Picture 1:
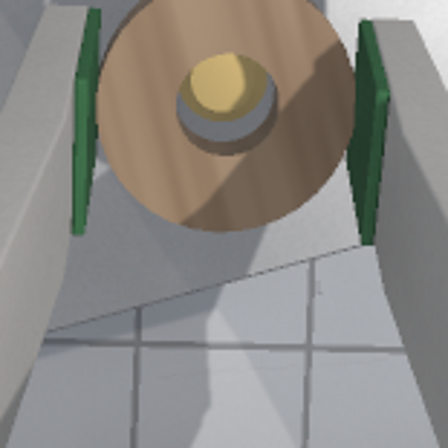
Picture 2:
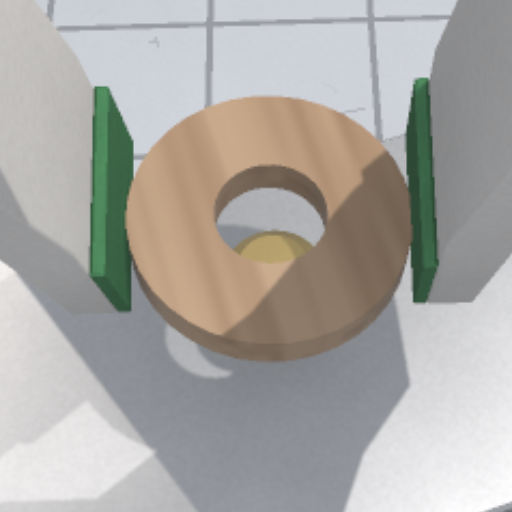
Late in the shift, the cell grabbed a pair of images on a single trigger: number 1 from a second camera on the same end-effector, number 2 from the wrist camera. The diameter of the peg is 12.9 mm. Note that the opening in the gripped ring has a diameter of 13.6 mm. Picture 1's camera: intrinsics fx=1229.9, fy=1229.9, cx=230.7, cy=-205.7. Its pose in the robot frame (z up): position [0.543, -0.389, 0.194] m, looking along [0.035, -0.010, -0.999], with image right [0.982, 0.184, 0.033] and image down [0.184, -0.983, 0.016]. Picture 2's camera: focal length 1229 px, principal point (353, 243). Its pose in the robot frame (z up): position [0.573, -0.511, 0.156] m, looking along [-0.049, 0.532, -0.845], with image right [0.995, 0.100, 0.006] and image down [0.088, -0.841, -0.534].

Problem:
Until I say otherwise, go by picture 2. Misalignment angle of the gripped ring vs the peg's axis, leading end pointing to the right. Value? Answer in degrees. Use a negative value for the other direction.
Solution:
-3.9
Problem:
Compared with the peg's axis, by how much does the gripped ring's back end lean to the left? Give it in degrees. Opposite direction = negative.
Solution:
-3.9
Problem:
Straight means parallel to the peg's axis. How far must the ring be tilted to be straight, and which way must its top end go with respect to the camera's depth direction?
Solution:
3.4 degrees, top end away from the camera
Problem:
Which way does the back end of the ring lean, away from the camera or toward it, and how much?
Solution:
Toward the camera, 3.4 degrees.
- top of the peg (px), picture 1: (222, 80)
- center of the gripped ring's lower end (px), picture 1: (224, 92)
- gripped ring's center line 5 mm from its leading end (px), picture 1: (227, 104)
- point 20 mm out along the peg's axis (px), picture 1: (226, 120)
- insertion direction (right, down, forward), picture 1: [-0.03, -0.02, 1.00]
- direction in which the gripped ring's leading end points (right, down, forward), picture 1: [-0.10, -0.07, 0.99]
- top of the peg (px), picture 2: (272, 264)
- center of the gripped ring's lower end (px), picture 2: (270, 234)
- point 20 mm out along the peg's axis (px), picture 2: (264, 172)
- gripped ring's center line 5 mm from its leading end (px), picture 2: (270, 214)
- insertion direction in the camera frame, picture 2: [-0.01, 0.53, 0.85]
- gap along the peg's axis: 6.9 mm
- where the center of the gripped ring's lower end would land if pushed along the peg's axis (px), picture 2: (272, 264)
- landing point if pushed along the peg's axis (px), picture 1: (222, 79)
